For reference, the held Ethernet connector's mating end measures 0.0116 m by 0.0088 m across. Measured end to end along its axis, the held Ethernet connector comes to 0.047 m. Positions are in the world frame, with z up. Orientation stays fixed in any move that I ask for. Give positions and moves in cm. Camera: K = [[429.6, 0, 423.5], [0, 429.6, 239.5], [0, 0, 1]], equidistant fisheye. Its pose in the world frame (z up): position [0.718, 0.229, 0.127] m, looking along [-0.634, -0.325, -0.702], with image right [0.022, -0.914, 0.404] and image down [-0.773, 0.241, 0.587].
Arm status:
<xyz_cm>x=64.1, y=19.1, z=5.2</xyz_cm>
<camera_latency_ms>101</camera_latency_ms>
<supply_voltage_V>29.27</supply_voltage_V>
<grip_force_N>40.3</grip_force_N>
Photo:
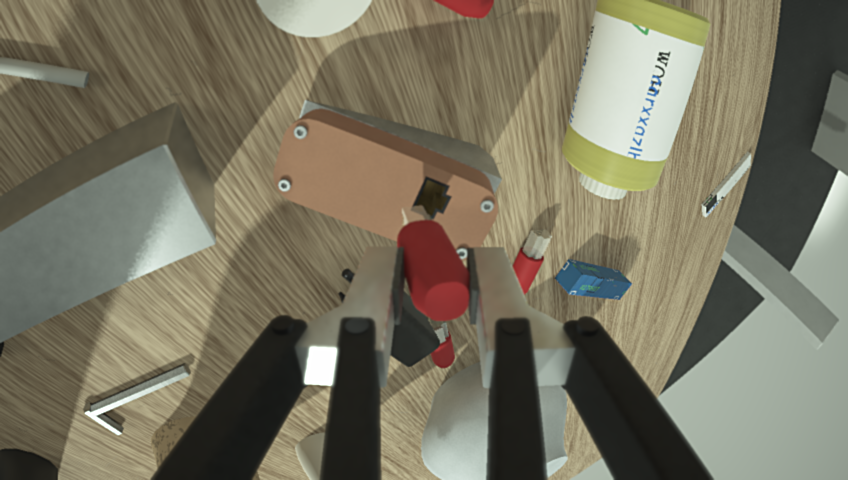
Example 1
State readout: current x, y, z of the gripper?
x=64.1, y=19.1, z=5.2
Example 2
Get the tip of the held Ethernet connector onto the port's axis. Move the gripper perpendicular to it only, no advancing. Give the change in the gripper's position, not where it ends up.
x=0.4, y=-0.5, z=0.2
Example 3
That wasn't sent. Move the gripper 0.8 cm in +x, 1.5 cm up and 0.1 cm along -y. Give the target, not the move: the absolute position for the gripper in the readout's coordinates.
x=64.9, y=19.0, z=6.7
